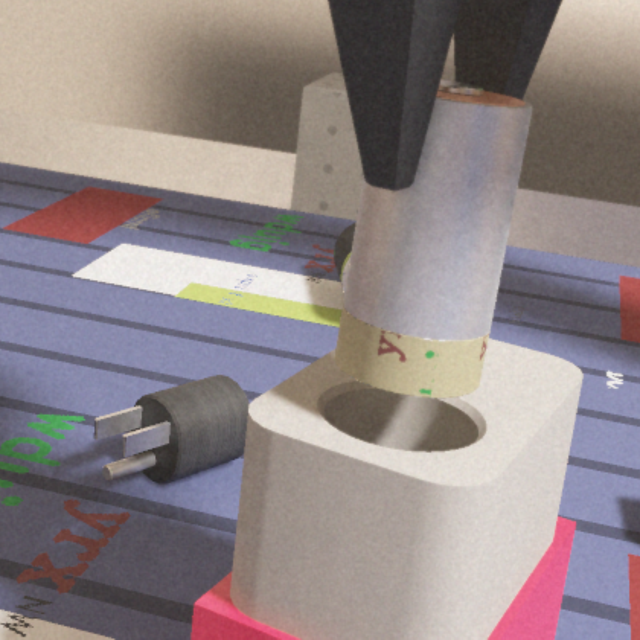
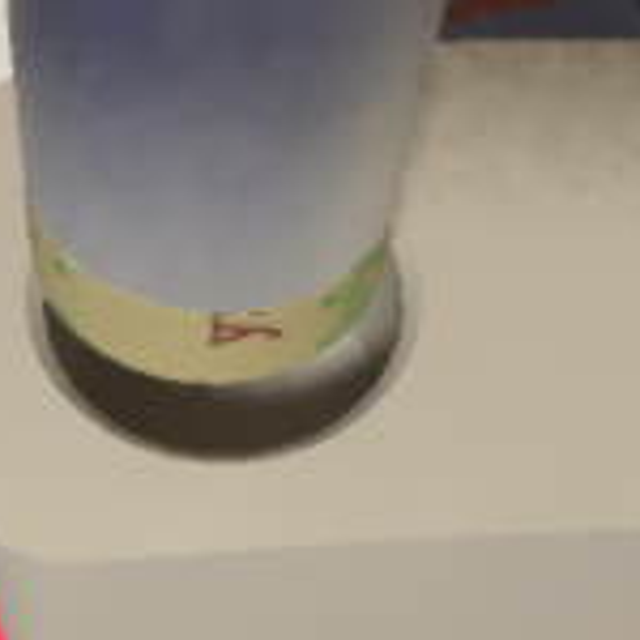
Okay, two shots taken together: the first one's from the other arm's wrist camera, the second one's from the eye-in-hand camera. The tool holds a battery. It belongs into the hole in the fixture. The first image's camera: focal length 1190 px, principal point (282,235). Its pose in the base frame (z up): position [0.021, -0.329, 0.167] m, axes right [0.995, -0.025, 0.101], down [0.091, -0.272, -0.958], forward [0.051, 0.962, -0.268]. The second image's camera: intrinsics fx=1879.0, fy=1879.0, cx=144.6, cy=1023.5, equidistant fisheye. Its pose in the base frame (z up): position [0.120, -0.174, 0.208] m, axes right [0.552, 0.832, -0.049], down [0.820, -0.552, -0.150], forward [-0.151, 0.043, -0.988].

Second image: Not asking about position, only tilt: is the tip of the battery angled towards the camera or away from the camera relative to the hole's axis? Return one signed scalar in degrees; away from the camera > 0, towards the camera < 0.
0.8
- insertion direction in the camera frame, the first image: [-0.10, 0.96, 0.27]
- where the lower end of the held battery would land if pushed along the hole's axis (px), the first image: (400,415)
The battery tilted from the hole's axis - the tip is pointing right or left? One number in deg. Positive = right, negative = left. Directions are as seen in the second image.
-3.0
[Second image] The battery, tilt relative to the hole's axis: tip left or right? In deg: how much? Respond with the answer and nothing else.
left, 3.0 degrees
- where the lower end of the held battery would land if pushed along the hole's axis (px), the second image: (209,290)
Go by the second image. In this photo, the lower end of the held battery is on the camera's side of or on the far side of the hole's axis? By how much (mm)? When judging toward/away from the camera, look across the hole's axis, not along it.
camera's side, 0.3 mm
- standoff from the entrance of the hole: 8.6 mm
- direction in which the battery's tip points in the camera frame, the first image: [-0.14, 0.96, 0.23]
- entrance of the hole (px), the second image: (223,287)
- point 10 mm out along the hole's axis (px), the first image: (408,361)
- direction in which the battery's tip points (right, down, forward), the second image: [0.00, 0.14, 0.99]
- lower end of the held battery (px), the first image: (406,371)
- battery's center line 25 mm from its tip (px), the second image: (221,24)
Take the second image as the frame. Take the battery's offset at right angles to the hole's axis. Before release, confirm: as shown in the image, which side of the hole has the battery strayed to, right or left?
Left
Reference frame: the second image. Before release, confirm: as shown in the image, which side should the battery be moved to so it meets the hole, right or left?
Right
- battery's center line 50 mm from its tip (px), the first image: (455,91)
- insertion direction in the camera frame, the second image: [0.05, 0.15, 0.99]
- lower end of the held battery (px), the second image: (207,231)
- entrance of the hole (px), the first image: (401,413)
